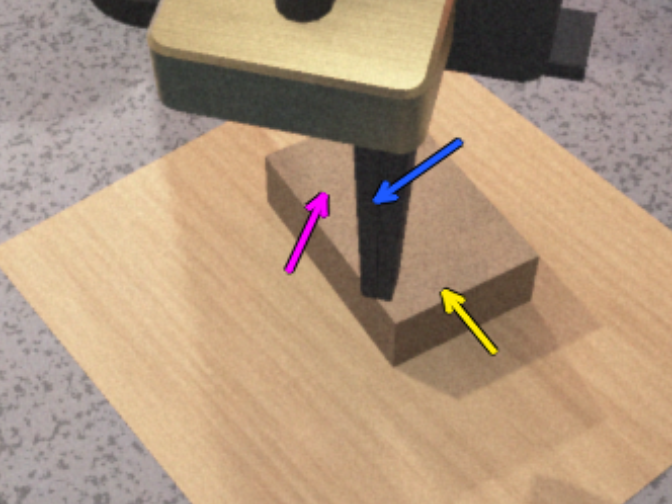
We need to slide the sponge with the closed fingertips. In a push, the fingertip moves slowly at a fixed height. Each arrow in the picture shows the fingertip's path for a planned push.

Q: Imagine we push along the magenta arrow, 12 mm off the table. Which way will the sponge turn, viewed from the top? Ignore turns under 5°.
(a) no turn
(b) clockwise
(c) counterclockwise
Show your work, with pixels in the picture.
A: The push goes from (289, 269) to (323, 196).
In the picture, it goes mostly up.
The center of mass is at (395, 226). Projected to the push's height, it's at (395, 231).
The push's line passes left of the center of mass.
Pushing up, left of the center of mass, turns it clockwise.
Answer: b
